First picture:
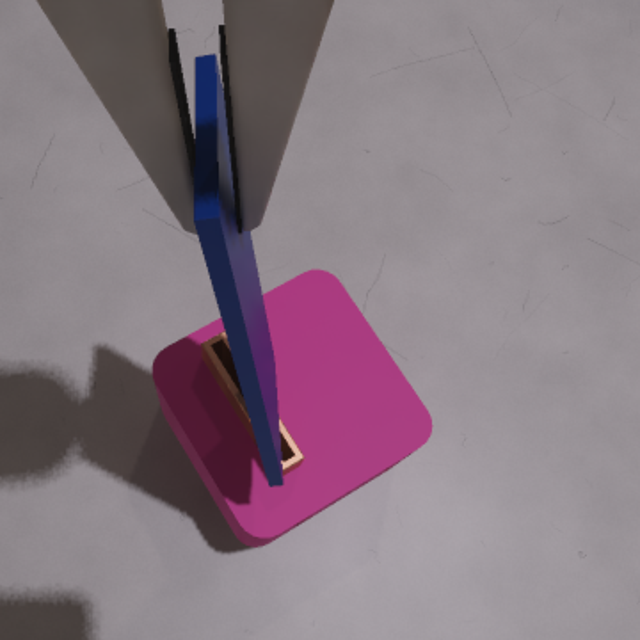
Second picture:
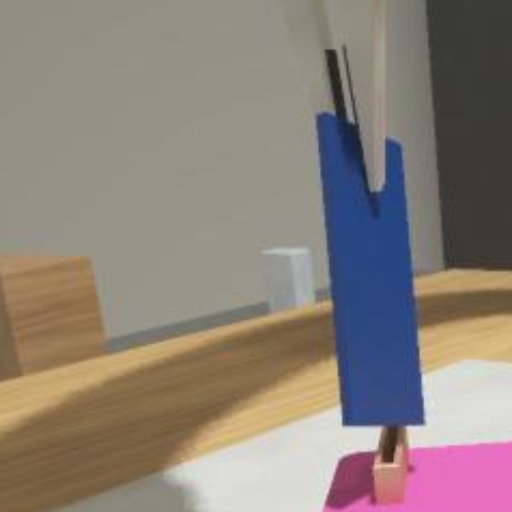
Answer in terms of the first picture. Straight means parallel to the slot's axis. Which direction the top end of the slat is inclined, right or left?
It is inclined to the left.
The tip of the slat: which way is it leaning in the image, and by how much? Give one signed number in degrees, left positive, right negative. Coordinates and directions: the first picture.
-15°
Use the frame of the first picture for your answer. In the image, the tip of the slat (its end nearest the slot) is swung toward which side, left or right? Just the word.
right
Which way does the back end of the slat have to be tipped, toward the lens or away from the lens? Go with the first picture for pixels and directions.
Toward the lens
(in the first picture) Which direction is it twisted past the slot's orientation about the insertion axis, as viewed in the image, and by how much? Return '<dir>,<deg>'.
clockwise,28
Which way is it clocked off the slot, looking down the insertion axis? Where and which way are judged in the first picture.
Clockwise
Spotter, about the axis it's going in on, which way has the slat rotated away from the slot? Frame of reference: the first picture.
Clockwise
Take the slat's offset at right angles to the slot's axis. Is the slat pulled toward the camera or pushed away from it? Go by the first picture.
pulled
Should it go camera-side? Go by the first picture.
No.
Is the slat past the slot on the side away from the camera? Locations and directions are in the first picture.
No
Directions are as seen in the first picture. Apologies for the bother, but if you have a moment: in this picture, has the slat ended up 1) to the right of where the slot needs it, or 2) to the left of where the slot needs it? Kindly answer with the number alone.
1
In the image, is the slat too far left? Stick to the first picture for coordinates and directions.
No
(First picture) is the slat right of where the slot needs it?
yes
